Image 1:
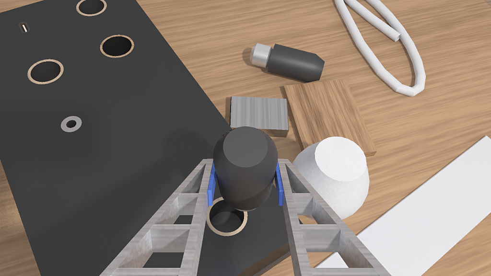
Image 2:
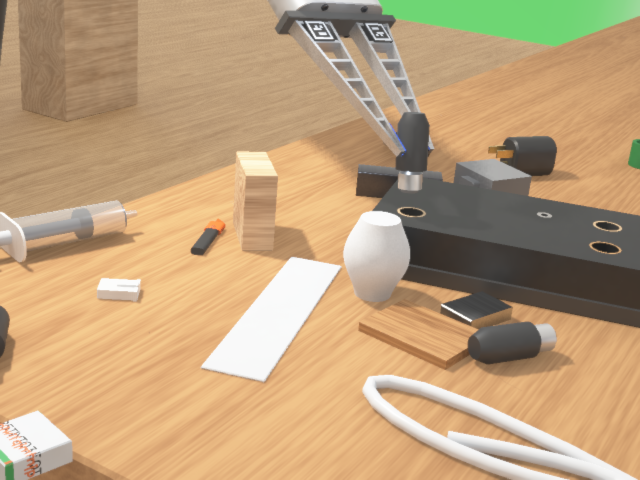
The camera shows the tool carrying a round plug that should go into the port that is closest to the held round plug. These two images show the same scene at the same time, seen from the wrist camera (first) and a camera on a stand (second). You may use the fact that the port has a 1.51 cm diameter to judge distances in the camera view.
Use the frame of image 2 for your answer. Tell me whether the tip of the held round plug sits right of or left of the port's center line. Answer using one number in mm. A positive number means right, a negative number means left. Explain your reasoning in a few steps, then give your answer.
Bottom at [409, 191], port at [411, 212]
Gap along the axis ≈ 15.6 mm
Pushed straight in, it lands at [406, 215]
Its miss has a component of 4.4 px left
Scale that way ≈ 1.6 px/mm
Offset = 4.4 / 1.6 = 2.8 mm
So: -2.8
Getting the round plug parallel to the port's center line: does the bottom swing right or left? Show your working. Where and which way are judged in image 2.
Bottom at [409, 191]
30 mm back along its center line: [412, 143]
If it were straight, that would be at [415, 145]
The difference has a component of 3.1 px left
At about 1.65 px/mm, that's 3.1 / 1.65 = 1.9 mm
Its rear end leans asin(1.9 / 30) = 4° that way, so its bottom points right
So: Left
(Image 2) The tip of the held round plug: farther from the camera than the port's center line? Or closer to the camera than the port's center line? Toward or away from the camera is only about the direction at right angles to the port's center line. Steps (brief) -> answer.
Image 2: bottom at [409, 191], port at [411, 212]
Image 1: bottom at [245, 194], port at [226, 215]
Let g be the gap along the axis, d the offset away from image 2's camera, and s the offset to the right in image 2
s ≈ -2.8 mm
In image 2 it looks 12.3 mm out along the axis: 0.94 g + 0.34 d = 12.3
In image 1 it looks 8.6 mm out along the axis: 0.37 g - 0.66 d + 0.65 s = 8.6
Solving: g = 15.6 mm, d = -7.0 mm
So: Closer
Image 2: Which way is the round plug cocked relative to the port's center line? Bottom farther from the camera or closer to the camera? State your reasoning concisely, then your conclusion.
If it were straight, the round plug would be seen about 71° from end-on
It's seen about 80° from end-on
Its rear end leans 80 - 71 = 9° farther from the camera, so its bottom points closer to the camera
So: Closer
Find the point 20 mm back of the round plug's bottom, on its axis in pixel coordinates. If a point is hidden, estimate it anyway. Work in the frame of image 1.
[245, 178]
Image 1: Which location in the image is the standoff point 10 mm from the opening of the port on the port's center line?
[227, 206]
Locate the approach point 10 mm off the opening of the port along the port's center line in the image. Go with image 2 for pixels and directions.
[413, 197]
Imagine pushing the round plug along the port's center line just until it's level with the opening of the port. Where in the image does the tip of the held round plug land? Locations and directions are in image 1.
[243, 209]
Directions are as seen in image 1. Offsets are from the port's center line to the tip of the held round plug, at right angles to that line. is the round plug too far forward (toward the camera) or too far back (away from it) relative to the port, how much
too far back, 3.5 mm
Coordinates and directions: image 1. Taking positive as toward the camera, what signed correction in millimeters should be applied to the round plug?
+3.5 mm
